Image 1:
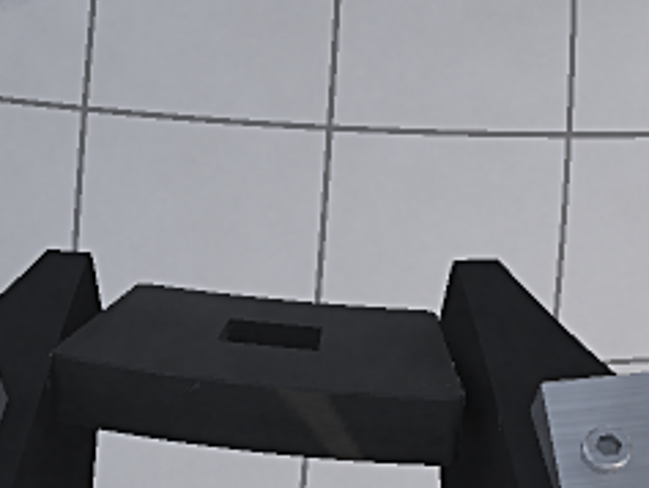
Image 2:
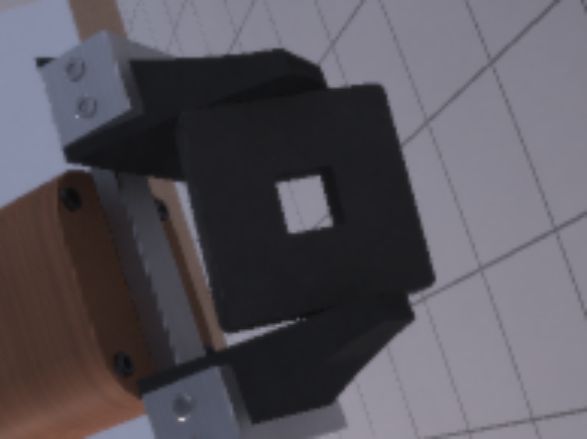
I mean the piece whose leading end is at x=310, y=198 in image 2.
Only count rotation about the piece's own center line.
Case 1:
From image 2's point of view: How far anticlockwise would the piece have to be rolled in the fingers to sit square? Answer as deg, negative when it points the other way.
4.9
